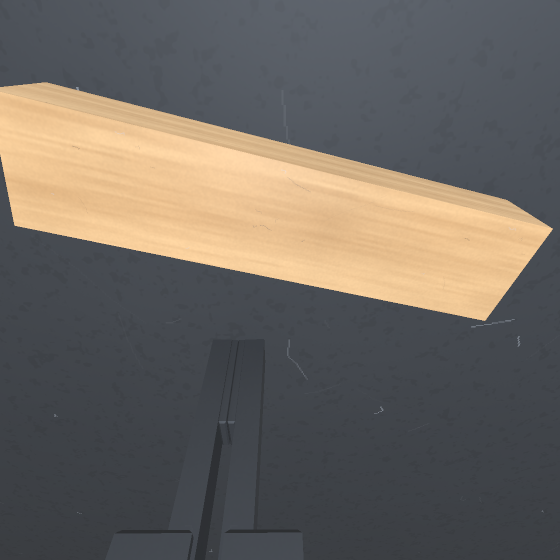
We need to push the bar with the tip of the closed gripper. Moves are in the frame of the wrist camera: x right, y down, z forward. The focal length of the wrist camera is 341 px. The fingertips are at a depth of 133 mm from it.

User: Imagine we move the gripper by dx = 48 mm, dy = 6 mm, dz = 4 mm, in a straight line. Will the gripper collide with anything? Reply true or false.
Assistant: false

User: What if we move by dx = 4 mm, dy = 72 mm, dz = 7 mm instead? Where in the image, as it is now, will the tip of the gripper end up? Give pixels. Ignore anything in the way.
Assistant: [252, 523]

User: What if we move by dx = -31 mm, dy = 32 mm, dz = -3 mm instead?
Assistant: [159, 435]

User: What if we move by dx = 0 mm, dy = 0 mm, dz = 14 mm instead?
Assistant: [243, 343]
